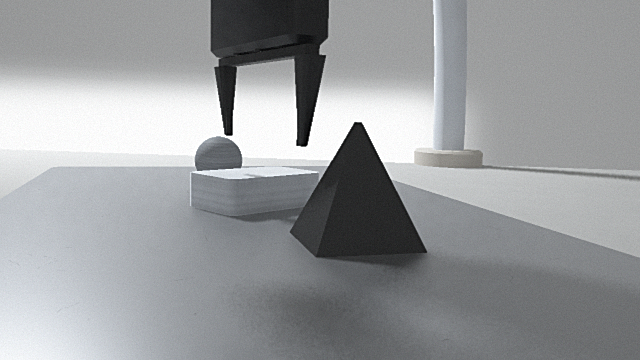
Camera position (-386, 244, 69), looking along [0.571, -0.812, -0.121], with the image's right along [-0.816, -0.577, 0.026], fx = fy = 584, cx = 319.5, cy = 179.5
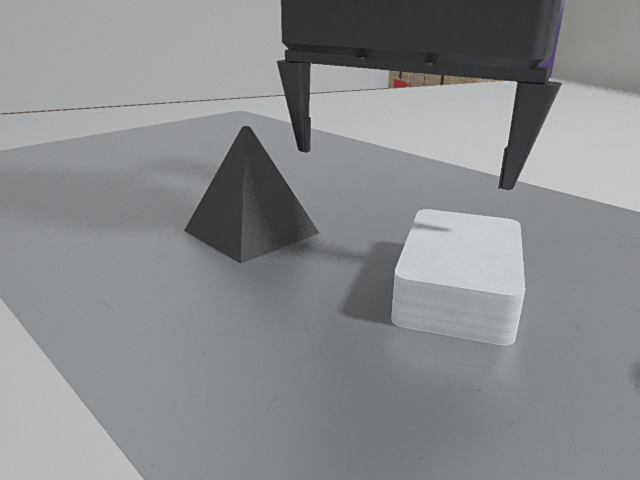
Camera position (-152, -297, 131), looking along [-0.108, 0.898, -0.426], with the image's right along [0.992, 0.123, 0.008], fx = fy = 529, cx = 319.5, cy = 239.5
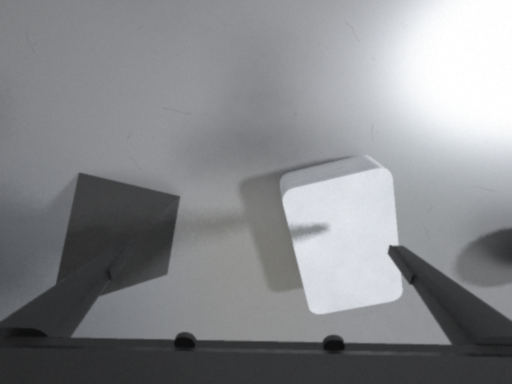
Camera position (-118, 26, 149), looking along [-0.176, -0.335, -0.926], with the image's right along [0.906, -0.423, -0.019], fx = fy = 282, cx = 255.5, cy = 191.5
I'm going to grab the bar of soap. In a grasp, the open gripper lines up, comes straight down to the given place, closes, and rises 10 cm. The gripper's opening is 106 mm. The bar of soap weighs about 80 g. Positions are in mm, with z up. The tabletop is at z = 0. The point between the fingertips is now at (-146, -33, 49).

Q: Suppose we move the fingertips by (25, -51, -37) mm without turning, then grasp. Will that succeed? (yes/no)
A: yes

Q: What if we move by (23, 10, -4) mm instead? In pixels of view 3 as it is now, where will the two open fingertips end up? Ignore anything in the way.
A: (171, 201) and (434, 204)

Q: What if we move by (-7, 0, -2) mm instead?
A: (121, 249) and (369, 252)

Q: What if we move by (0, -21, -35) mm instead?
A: (181, 240) and (371, 242)

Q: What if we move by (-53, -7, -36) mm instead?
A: (91, 253) and (274, 255)

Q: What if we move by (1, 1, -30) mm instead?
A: (158, 212) and (364, 214)

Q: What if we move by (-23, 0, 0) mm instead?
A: (90, 264) and (335, 267)

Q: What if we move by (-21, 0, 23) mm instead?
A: (59, 301) and (357, 306)

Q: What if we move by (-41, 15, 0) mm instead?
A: (34, 251) and (282, 255)
